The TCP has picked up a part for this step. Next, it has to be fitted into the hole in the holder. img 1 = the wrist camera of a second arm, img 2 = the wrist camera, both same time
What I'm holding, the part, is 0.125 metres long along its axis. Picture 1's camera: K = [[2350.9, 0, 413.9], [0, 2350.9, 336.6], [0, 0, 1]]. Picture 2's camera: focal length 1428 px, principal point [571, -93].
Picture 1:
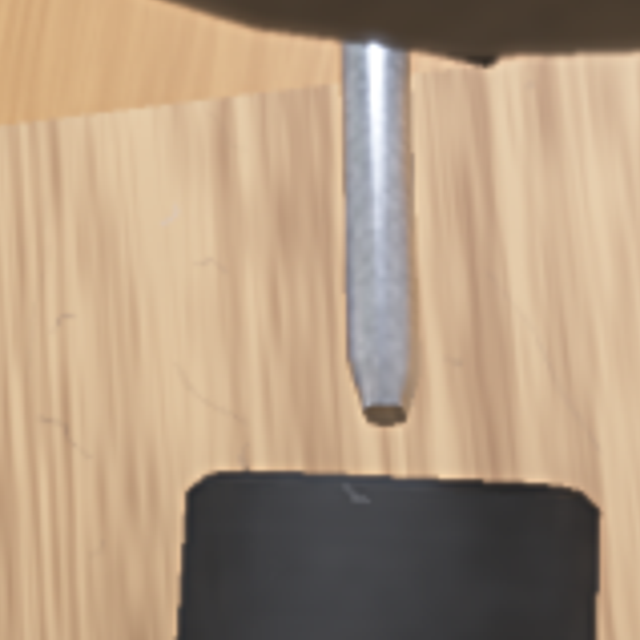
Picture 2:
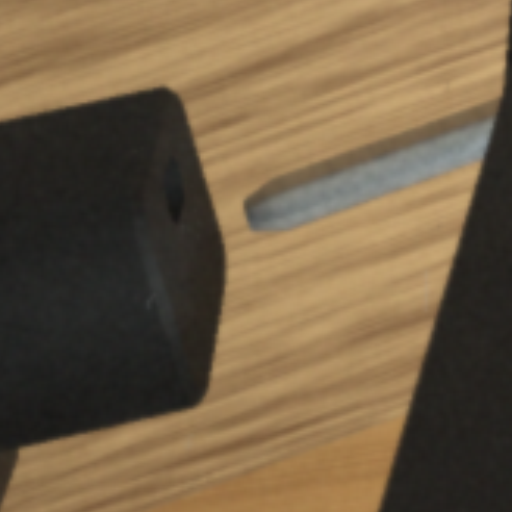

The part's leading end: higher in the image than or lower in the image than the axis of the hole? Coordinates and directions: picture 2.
lower
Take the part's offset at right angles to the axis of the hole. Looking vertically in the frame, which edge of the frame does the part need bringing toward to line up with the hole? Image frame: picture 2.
The top edge
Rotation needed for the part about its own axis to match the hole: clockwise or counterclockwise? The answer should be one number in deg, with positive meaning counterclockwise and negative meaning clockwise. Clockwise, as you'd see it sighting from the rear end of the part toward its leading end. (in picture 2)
6
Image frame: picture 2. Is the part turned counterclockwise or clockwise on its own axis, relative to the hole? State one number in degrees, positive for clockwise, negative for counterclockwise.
6
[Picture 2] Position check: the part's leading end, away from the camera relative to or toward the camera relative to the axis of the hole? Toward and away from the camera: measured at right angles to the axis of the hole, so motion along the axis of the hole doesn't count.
away
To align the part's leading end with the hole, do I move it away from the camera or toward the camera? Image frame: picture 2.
toward
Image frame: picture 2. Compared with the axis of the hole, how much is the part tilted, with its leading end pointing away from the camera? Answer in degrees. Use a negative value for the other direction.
-5
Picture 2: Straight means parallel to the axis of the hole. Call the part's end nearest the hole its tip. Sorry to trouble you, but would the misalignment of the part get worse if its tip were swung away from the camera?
No
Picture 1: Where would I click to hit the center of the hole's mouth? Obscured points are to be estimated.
[302, 505]
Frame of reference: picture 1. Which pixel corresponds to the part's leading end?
[385, 415]
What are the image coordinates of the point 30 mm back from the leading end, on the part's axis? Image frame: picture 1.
[376, 76]
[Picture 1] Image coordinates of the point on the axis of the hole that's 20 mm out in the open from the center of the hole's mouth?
[316, 258]
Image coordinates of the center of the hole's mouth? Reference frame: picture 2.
[174, 189]
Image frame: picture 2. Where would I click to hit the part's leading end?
[247, 215]
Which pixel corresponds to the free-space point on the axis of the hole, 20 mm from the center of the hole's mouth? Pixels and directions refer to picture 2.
[334, 153]
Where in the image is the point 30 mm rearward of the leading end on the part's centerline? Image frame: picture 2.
[474, 134]
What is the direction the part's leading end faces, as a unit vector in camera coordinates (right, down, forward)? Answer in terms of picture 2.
[-0.93, 0.31, -0.18]
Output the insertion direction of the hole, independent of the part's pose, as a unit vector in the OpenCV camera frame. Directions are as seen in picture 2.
[-0.98, 0.21, -0.07]
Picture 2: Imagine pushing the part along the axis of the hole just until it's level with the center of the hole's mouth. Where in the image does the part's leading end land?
[187, 229]
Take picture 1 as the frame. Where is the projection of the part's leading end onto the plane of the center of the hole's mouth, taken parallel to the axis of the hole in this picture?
[380, 510]
